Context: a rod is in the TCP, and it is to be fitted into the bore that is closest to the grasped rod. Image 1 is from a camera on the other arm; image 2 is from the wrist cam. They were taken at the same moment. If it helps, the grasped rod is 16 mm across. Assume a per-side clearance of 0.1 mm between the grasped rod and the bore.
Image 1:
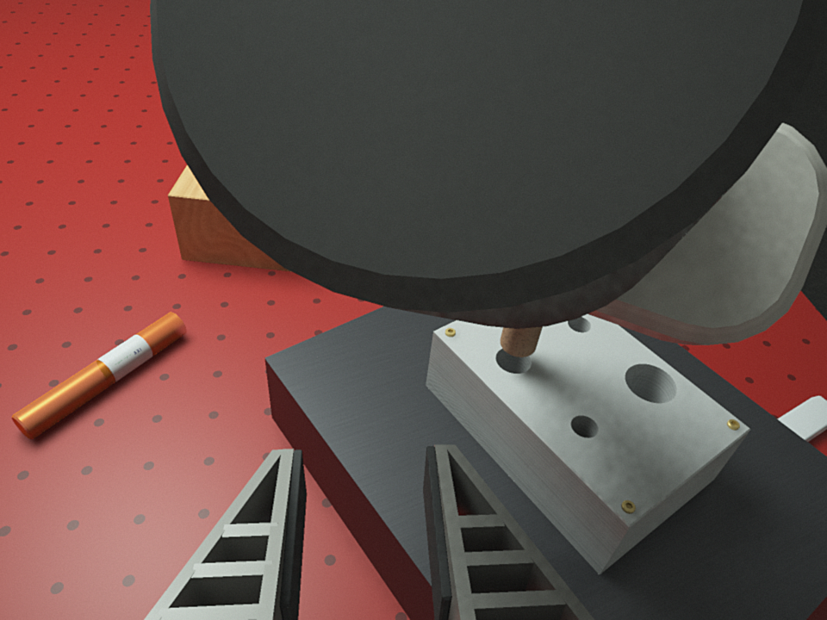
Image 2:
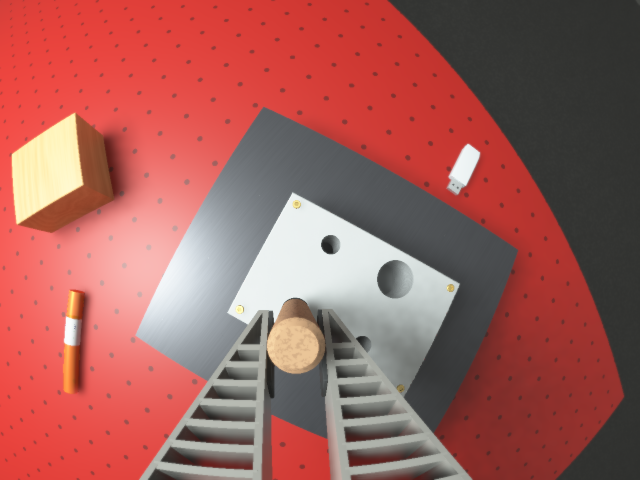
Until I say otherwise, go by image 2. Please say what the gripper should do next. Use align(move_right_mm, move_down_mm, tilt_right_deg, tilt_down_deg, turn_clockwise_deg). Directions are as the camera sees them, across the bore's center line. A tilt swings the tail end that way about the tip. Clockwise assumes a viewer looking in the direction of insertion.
align(0.0, 0.0, 0, 0, 0)
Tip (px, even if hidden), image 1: (517, 346)
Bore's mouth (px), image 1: (513, 360)
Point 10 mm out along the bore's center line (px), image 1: (517, 344)
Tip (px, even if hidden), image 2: (295, 313)
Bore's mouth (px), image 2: (295, 311)
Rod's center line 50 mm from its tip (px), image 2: (295, 326)
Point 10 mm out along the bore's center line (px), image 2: (295, 313)
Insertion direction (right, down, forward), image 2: [-0.08, 0.12, 0.99]
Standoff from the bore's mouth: 9 mm
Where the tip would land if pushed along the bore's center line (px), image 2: (295, 311)
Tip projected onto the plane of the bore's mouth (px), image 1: (513, 360)
